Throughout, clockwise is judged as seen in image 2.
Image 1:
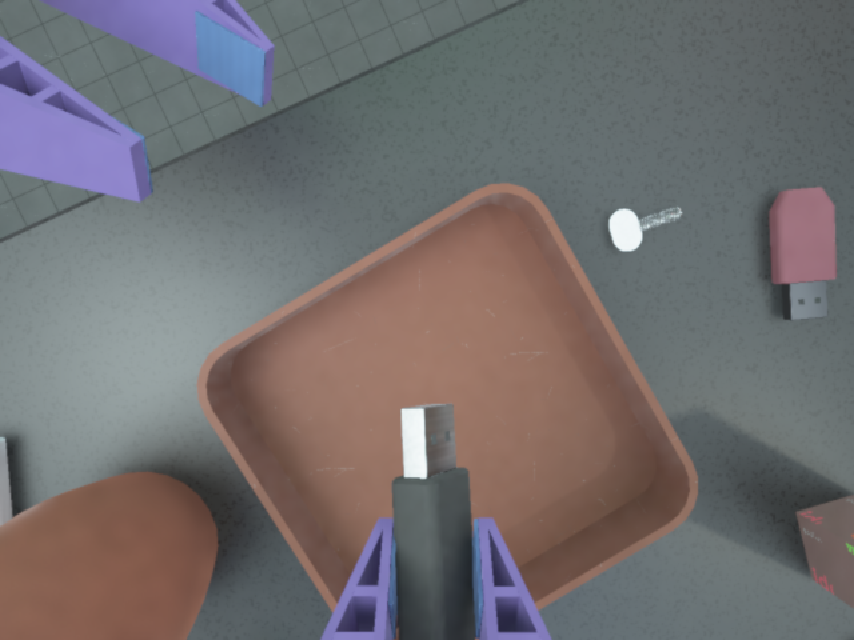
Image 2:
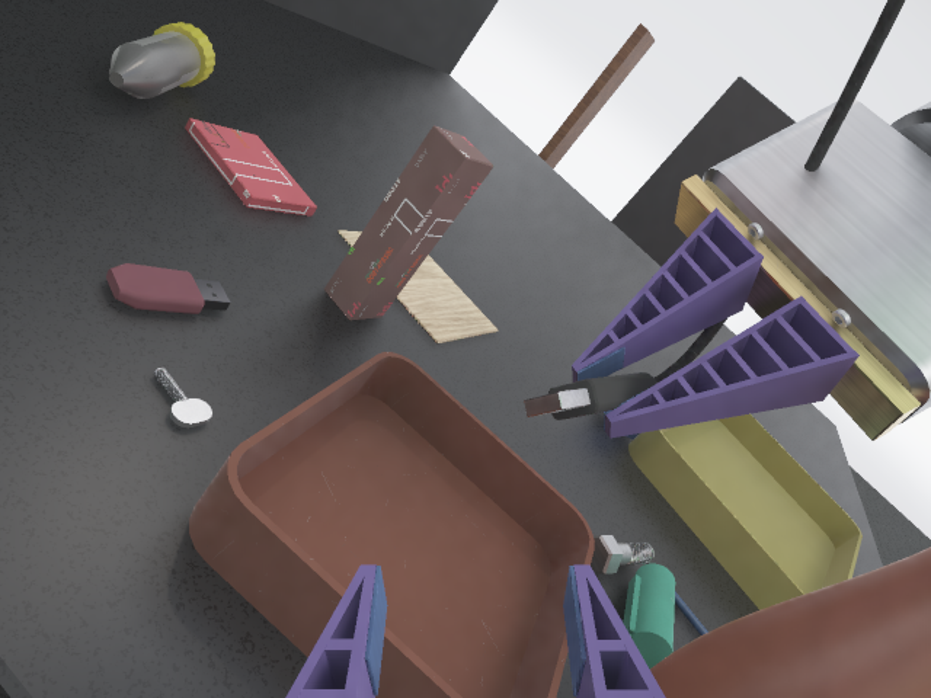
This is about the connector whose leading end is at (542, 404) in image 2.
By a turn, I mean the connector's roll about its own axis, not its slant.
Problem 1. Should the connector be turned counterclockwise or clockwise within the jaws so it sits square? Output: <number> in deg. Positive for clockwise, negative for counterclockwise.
-28
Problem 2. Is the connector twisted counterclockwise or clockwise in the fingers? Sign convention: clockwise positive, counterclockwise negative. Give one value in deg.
28
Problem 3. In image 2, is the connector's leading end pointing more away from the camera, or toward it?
Toward
